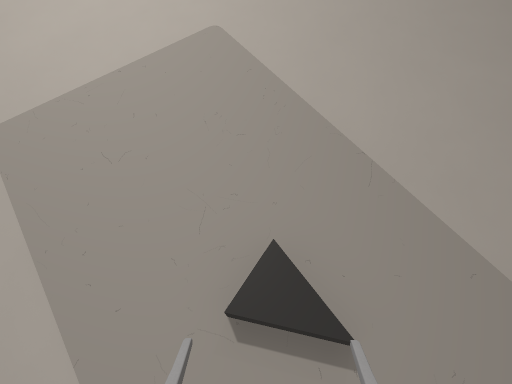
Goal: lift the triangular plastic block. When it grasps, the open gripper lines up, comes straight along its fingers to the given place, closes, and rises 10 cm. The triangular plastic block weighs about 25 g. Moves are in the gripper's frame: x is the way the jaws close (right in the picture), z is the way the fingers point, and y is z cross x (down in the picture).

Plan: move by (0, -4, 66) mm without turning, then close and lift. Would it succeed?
No

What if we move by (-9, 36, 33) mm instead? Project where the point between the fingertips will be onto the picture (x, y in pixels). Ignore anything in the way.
(254, 345)

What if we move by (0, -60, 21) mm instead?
(269, 191)

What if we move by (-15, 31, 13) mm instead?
(240, 368)

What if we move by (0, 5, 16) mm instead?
(270, 324)
